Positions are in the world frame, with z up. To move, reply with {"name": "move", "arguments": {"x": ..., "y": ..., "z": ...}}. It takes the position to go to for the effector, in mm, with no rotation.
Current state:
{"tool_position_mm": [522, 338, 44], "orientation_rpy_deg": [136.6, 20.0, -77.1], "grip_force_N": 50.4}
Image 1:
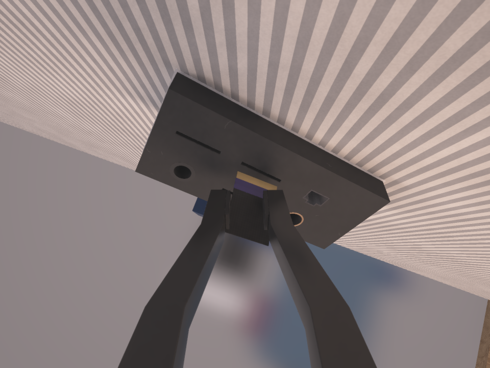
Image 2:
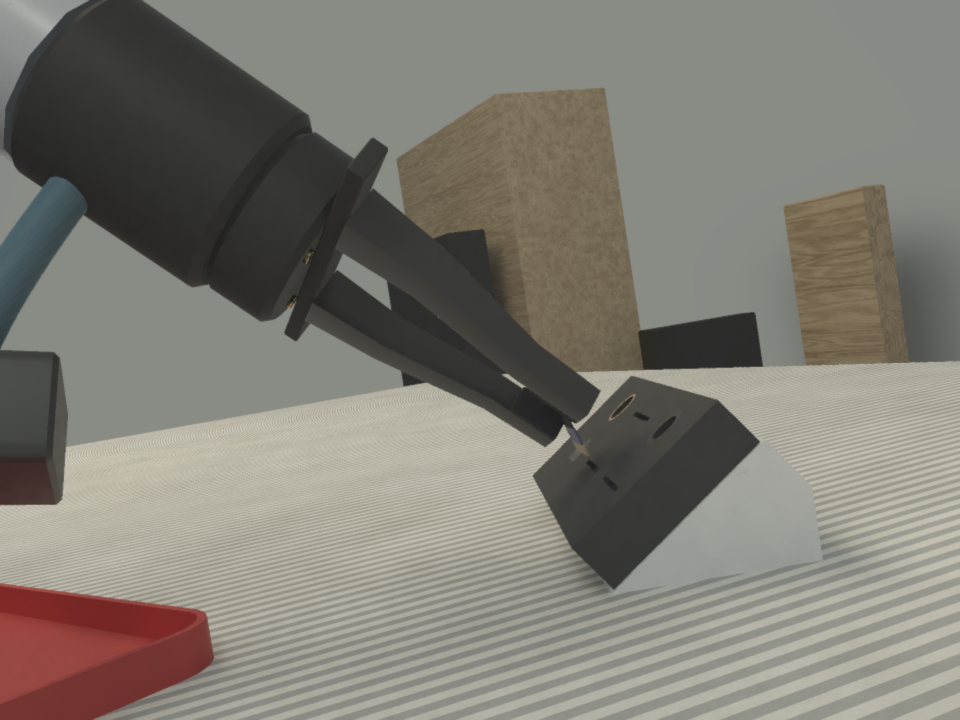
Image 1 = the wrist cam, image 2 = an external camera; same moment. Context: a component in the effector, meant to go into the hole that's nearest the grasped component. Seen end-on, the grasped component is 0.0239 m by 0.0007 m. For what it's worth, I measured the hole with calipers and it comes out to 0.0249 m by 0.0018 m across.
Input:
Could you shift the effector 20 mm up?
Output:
{"name": "move", "arguments": {"x": 522, "y": 338, "z": 64}}
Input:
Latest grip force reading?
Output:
50.4 N
